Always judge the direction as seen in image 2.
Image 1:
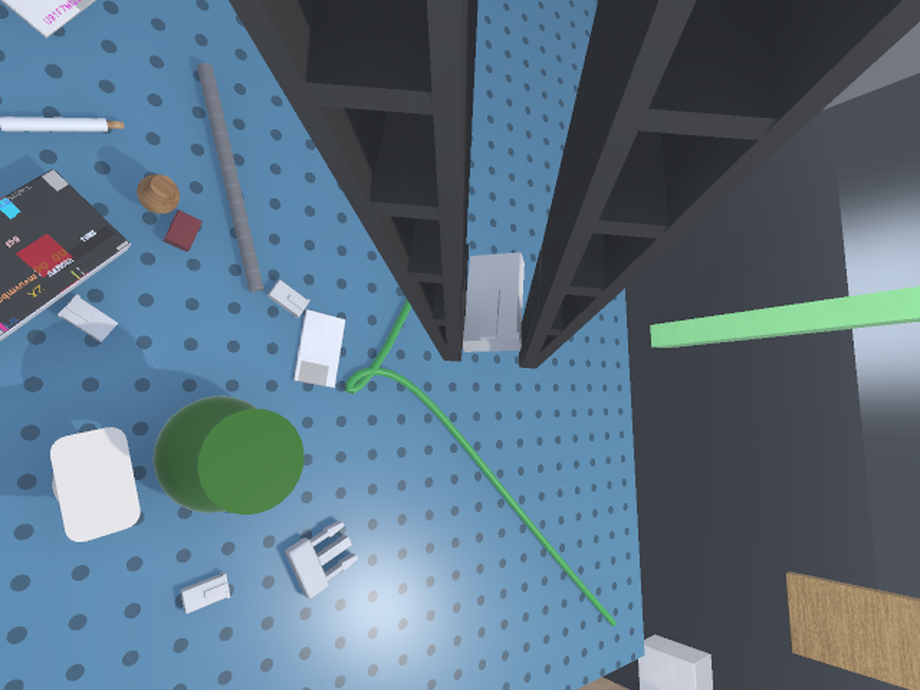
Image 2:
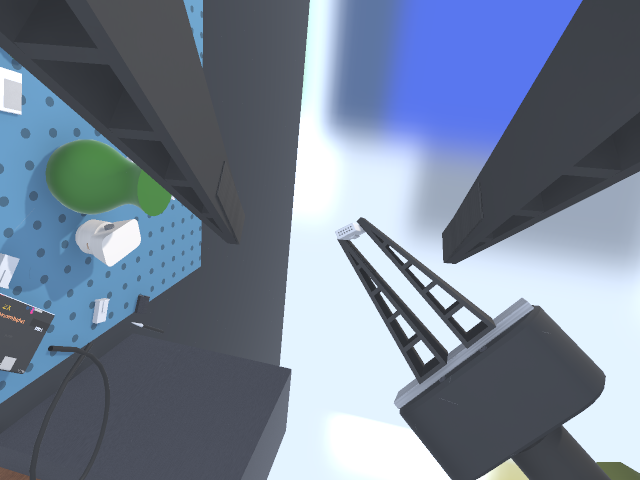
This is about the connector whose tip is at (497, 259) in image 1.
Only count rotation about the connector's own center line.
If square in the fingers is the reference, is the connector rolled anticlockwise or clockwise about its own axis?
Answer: Clockwise
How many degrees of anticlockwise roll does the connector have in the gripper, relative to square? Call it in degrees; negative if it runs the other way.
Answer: -16
